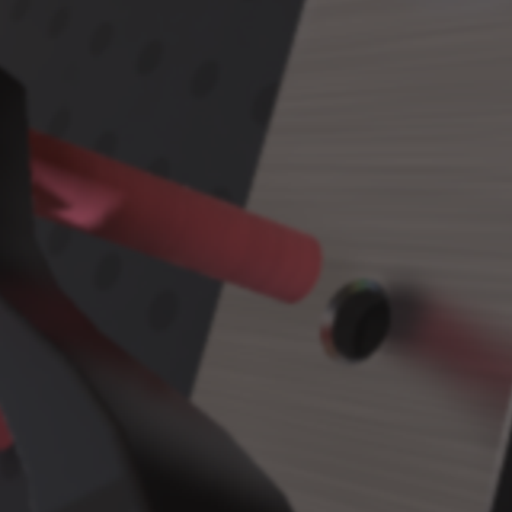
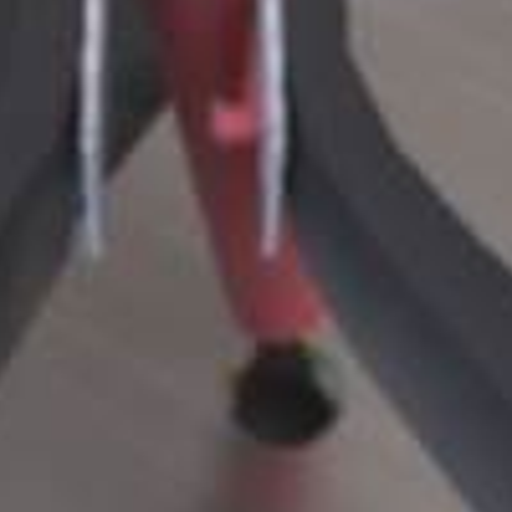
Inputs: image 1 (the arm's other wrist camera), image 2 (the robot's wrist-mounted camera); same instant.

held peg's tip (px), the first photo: (296, 268)
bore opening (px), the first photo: (355, 321)
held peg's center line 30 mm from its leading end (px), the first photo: (42, 175)
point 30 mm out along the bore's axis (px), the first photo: (128, 220)
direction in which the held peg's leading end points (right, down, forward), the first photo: [0.88, 0.31, 0.37]
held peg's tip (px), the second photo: (278, 296)
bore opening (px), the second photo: (282, 392)
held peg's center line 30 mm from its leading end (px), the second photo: (216, 39)
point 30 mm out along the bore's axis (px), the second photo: (271, 159)
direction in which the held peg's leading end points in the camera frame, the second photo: [0.16, 0.63, 0.76]
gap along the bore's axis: 7.4 mm
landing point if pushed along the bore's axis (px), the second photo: (280, 347)
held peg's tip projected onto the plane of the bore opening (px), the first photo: (347, 291)
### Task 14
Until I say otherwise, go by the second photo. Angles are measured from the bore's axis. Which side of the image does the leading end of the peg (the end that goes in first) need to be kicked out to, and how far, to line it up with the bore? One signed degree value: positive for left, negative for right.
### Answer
6°
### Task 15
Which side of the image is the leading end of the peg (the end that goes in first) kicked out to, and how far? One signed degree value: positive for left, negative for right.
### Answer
-6°
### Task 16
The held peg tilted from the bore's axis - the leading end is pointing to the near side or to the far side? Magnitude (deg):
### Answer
near side, 1 degree
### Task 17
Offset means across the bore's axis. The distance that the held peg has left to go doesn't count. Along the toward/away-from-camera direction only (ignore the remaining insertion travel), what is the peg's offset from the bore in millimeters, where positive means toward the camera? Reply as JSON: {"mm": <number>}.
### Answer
{"mm": -3.6}
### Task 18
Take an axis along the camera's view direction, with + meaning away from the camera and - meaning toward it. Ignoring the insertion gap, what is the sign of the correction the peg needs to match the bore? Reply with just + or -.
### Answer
-
